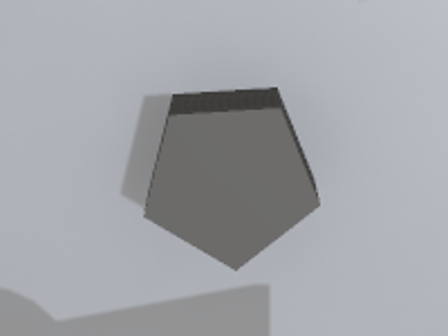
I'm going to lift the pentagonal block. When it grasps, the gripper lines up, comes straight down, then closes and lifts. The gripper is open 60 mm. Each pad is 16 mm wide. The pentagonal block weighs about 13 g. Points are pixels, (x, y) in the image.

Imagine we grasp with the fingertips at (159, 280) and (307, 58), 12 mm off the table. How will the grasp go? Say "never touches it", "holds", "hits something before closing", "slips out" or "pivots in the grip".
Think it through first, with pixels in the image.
Way in: clear.
The fingers overlap it by 4 mm from their tips.
Width at the pads: 35 mm
Once gripped, the pads press on it head-on.
Weight: about 13 g
Center of mass: (229, 171), 1 mm horizontally from the middle of where it's gripped
The pads can hold that.
Answer: holds
